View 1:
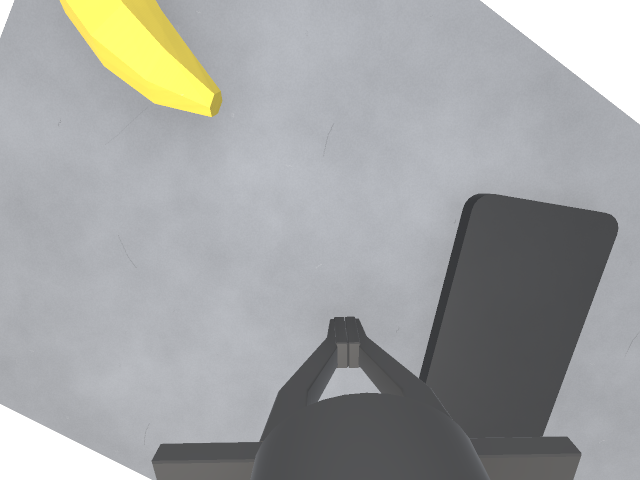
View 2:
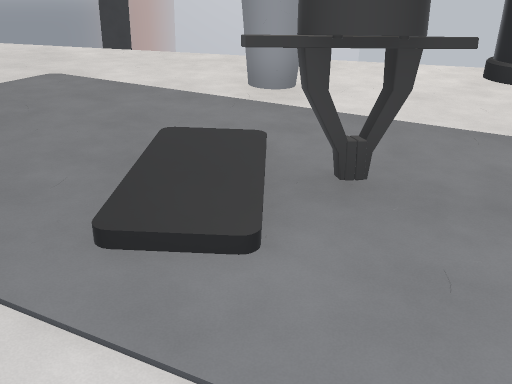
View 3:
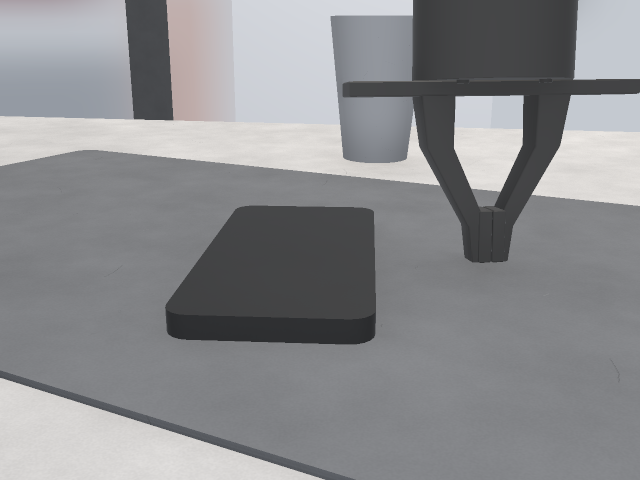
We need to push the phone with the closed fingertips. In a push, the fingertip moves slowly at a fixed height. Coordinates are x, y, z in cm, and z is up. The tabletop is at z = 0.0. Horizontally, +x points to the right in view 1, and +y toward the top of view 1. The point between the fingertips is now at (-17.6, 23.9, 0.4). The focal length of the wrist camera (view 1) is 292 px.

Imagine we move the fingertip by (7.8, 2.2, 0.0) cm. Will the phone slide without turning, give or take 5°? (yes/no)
no
